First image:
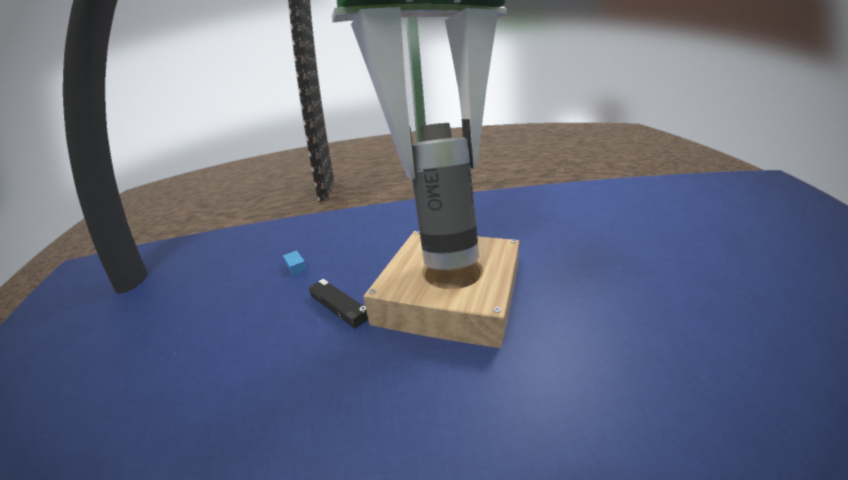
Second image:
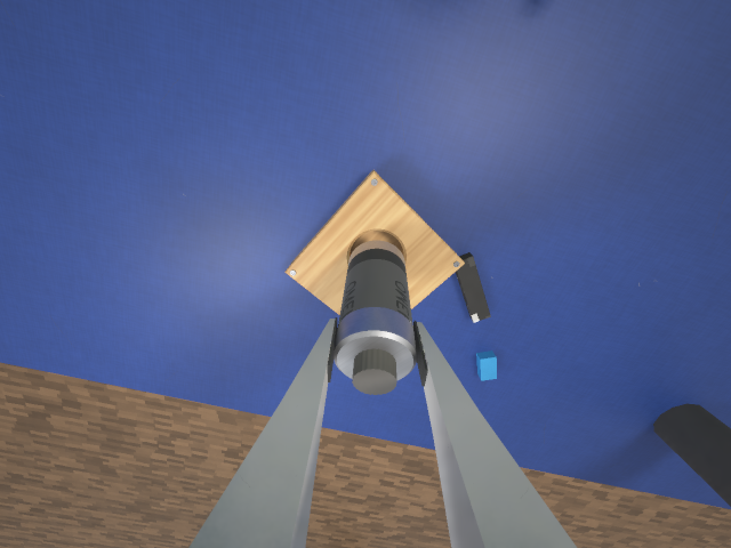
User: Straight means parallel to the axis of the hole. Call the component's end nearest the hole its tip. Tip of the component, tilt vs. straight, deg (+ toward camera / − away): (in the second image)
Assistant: 12.4°
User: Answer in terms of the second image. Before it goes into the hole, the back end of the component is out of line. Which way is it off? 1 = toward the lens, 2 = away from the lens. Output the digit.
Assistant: 2
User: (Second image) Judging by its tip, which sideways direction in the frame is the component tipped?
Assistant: Right
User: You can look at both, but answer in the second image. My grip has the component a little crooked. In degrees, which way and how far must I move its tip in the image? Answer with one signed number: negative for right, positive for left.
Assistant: 3.5°
